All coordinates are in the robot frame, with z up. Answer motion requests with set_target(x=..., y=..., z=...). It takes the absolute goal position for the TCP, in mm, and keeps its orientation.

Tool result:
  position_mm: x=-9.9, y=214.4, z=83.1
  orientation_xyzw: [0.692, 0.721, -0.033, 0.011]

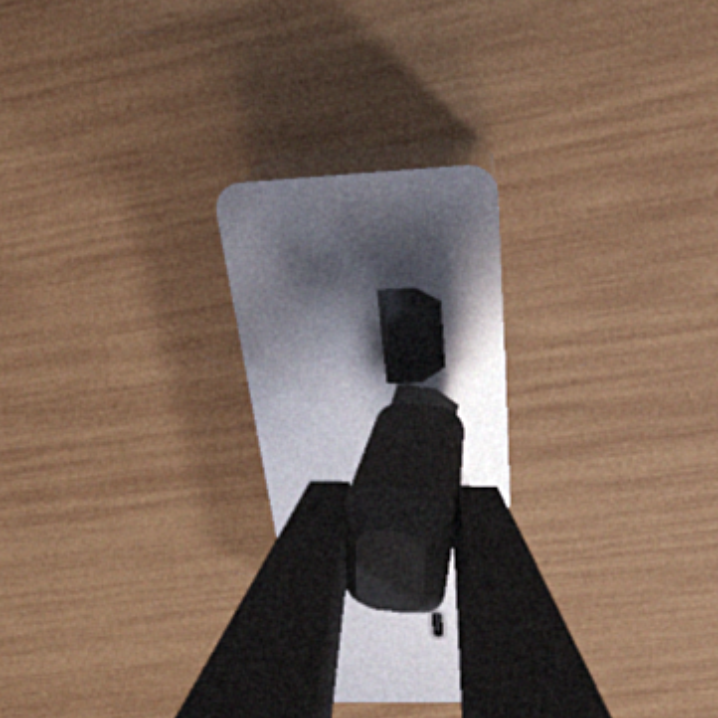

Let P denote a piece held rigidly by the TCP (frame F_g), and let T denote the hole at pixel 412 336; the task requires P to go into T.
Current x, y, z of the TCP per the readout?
x=-9.9, y=214.4, z=83.1

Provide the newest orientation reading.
[0.692, 0.721, -0.033, 0.011]

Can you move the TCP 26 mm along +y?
set_target(x=-9.9, y=240.4, z=83.1)
